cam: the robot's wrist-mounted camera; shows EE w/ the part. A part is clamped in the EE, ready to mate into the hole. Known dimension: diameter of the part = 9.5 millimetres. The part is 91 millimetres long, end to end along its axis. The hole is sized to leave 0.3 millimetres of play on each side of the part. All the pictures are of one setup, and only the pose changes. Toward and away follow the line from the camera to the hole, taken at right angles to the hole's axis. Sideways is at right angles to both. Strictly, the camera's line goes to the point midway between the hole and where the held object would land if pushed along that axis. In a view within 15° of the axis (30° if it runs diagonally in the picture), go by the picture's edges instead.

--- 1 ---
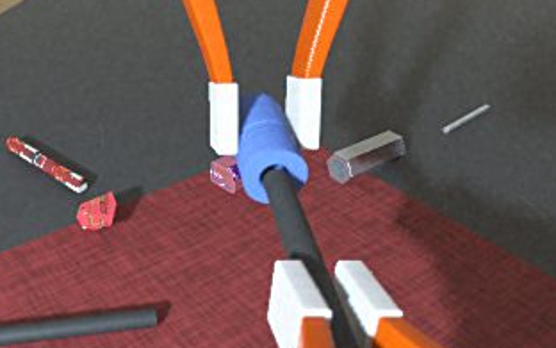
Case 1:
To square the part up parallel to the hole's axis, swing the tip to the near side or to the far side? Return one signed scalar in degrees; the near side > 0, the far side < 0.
0
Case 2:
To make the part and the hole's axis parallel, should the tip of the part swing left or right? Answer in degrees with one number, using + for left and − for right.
0
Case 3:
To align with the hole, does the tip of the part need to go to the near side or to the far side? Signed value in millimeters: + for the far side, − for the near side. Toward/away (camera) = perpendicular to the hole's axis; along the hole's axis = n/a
0.0
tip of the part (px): (276, 180)
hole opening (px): (275, 177)

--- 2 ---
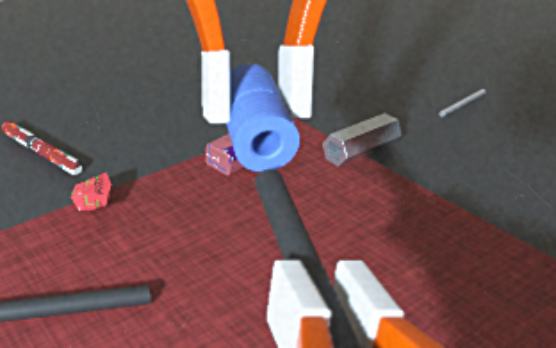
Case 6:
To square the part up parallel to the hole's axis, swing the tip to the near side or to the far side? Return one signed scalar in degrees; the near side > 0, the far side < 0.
-1
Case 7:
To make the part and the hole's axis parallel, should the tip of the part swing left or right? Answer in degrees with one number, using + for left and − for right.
-2
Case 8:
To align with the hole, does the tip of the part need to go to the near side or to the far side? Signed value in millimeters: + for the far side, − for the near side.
-8.6
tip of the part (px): (268, 180)
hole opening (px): (266, 145)

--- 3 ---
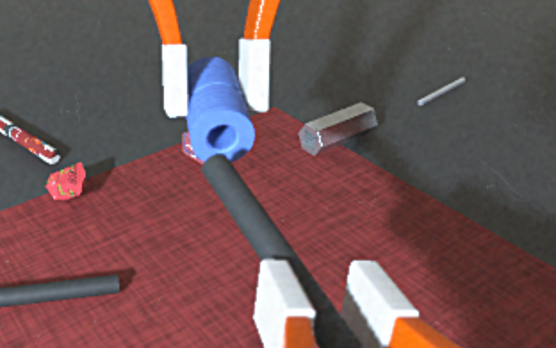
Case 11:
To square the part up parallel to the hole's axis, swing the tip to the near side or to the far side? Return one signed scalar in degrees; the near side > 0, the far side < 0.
-15
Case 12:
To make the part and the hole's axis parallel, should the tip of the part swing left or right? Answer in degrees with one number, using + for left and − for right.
-17
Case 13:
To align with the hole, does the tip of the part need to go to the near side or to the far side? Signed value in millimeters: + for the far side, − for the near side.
1.6
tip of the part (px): (214, 164)
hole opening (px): (222, 138)

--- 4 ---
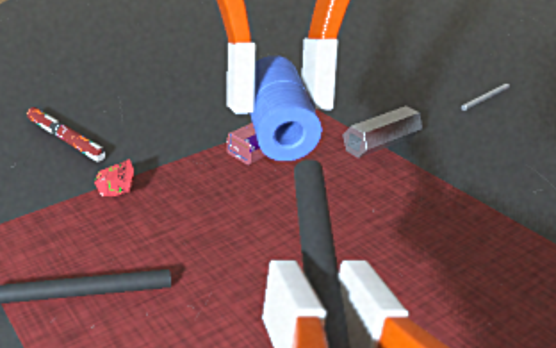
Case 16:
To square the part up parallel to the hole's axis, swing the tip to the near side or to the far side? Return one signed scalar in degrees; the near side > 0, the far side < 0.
0
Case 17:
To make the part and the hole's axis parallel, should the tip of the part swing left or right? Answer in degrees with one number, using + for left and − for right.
8
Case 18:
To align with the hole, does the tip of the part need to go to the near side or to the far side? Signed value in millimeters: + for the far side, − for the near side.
-4.7
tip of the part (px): (308, 170)
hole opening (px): (289, 135)

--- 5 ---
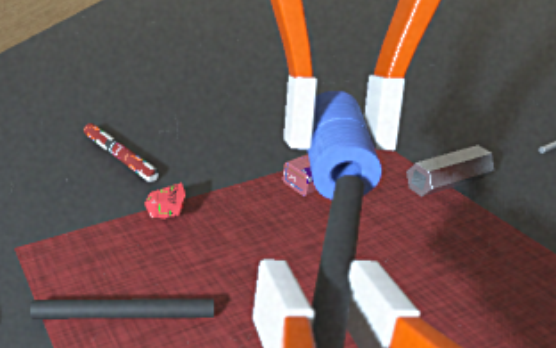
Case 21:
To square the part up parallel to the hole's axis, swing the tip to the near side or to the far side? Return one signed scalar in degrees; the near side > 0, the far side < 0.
6
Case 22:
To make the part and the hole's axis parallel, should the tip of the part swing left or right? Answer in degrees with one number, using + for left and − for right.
12
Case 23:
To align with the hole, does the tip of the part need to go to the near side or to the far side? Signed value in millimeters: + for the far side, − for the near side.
-1.7
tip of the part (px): (349, 186)
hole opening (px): (346, 174)

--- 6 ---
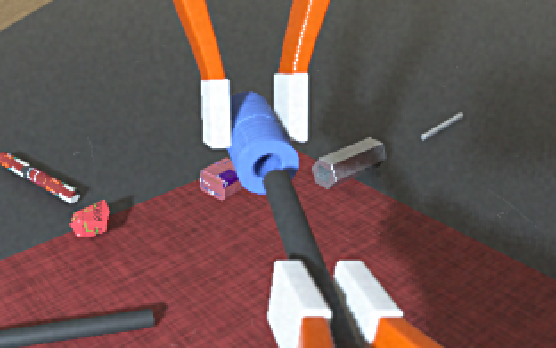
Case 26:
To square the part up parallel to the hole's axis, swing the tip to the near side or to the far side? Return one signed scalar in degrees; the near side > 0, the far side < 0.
-2
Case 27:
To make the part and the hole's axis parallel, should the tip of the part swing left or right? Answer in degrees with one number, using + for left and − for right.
3
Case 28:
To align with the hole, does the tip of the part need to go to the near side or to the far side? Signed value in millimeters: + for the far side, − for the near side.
1.4
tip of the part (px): (276, 180)
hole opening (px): (268, 167)

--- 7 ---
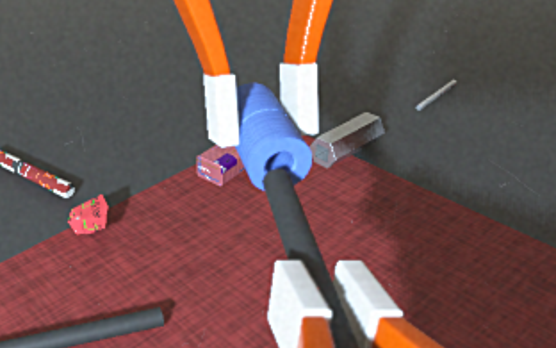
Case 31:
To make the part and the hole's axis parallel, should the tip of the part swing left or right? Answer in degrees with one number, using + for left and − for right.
5
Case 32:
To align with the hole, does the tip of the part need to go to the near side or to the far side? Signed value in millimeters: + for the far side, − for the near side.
-1.8
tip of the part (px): (276, 180)
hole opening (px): (280, 165)

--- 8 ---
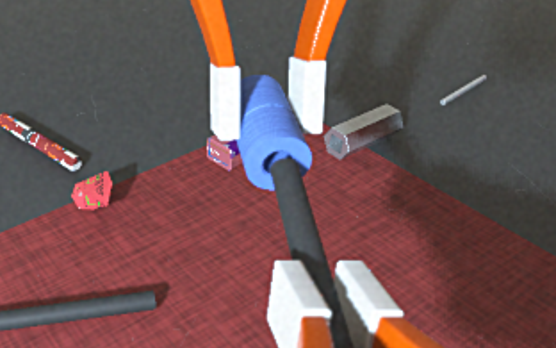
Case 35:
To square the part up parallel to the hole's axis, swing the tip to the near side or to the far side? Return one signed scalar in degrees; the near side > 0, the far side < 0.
-1
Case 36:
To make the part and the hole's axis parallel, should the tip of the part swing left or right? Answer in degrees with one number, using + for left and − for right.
4
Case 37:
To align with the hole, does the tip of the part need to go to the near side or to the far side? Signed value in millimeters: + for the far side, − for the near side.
-1.6
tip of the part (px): (284, 168)
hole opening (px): (278, 164)
